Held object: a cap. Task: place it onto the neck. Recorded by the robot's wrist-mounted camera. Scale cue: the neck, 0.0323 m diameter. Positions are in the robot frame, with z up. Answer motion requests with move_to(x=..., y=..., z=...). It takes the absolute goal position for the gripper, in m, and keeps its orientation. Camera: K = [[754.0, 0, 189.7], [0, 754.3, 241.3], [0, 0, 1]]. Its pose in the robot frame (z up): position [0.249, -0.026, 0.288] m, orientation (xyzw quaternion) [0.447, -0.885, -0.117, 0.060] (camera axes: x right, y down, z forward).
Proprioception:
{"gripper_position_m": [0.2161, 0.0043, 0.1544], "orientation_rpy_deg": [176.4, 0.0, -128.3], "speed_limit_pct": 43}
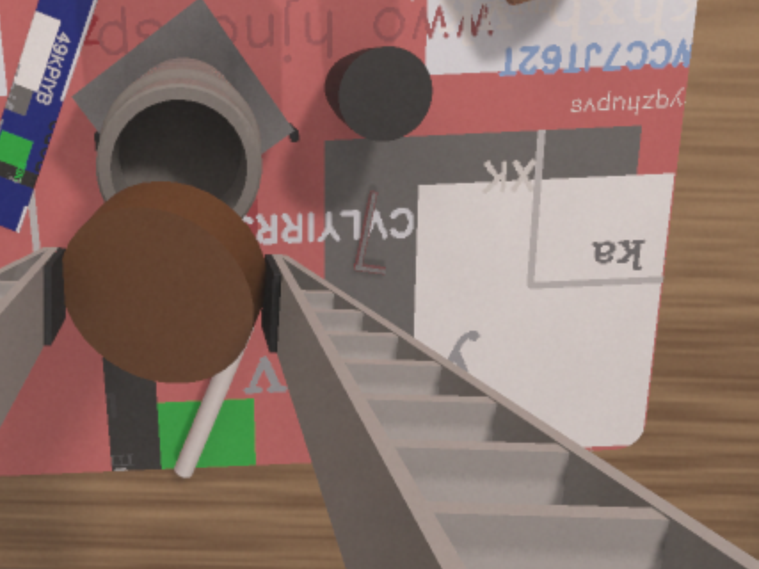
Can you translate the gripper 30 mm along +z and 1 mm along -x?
move_to(x=0.2151, y=0.0043, z=0.1844)

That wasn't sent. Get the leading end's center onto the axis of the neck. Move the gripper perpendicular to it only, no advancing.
move_to(x=0.2301, y=-0.0071, z=0.1544)

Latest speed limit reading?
43%
